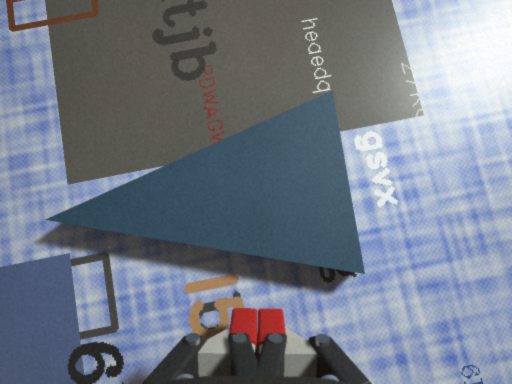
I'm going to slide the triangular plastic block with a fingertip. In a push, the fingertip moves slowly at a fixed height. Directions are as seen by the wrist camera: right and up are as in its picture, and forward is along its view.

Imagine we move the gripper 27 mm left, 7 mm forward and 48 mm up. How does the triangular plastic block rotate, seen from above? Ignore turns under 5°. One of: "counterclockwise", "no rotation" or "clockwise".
clockwise

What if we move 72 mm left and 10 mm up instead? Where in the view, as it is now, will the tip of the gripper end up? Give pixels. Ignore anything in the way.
(68, 308)
